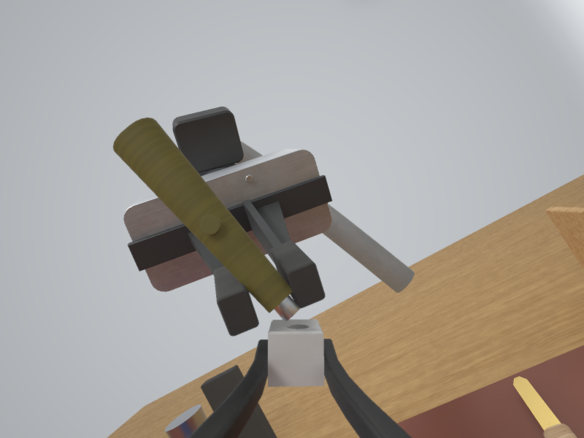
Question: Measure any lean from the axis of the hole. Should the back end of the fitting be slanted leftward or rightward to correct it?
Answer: It should be slanted rightward.

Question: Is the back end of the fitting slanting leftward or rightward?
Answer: It slants leftward.

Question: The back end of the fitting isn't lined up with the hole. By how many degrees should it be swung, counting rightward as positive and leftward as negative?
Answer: +42°

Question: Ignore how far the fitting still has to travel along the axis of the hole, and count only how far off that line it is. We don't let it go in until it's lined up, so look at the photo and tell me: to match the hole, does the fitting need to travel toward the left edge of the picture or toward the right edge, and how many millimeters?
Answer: Toward the right edge, 1 mm

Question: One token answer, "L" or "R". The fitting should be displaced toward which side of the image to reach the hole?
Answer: R

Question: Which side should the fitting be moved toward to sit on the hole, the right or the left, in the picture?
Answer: right

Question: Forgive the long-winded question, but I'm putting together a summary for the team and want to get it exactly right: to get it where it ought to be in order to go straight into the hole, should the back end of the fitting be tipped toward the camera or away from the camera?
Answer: Toward

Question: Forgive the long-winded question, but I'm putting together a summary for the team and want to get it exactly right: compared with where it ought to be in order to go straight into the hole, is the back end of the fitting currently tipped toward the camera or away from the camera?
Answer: Away

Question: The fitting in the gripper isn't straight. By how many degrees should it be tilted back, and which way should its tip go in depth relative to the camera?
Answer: 6°, tip away from the camera

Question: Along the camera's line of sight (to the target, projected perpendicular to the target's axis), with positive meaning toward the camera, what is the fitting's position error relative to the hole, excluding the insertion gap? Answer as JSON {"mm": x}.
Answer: {"mm": 8}

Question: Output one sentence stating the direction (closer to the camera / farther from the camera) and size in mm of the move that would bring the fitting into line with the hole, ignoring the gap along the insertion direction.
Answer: Move it 8 mm farther from the camera.
